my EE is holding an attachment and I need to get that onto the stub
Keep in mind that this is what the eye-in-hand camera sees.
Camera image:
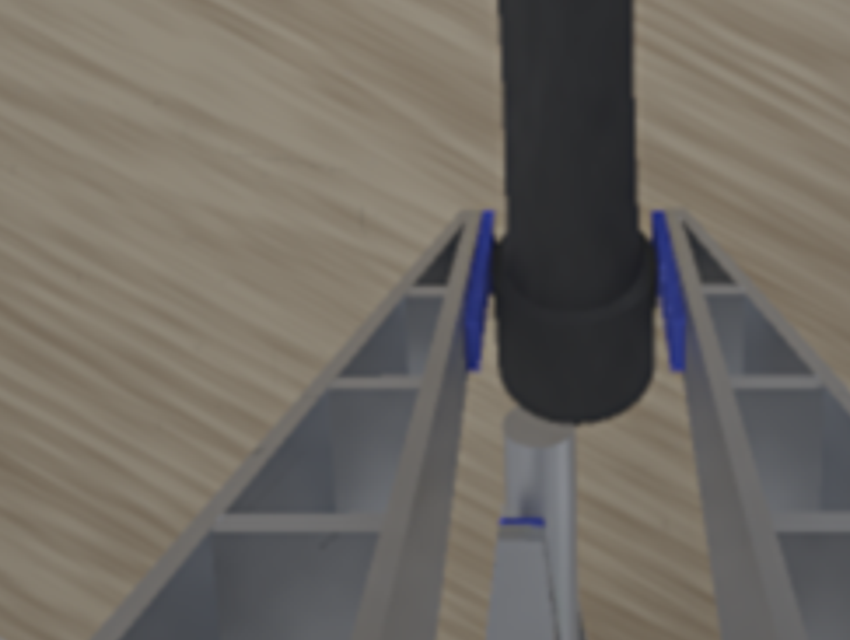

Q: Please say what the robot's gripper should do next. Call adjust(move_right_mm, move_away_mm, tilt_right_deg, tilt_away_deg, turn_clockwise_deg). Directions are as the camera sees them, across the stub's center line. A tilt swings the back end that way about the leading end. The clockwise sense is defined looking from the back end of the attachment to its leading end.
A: adjust(-4.8, 6.0, 1, 14, 0)
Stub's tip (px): [539, 423]
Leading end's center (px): [576, 360]
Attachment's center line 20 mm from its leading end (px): [572, 231]
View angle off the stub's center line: 54°
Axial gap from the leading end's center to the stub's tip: 13 mm
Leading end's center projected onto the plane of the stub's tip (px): [577, 453]
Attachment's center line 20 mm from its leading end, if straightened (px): [574, 207]
